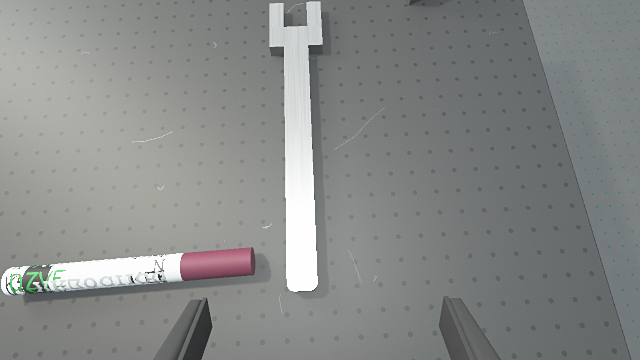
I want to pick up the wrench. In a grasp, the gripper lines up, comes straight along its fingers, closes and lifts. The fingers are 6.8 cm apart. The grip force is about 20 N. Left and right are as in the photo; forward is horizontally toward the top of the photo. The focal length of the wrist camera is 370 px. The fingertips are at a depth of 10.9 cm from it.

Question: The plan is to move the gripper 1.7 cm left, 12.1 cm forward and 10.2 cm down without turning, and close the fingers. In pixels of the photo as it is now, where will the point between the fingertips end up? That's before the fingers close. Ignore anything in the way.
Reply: [298, 119]

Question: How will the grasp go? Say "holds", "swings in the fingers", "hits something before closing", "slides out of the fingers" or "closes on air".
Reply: holds

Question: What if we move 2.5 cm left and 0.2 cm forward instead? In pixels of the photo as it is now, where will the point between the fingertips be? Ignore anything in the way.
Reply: [239, 304]

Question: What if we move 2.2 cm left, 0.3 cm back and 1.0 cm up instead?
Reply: [243, 324]

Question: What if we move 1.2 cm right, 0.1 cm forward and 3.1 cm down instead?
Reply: [357, 308]

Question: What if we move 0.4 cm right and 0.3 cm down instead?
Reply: [339, 311]

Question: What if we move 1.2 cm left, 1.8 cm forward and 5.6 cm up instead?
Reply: [255, 194]
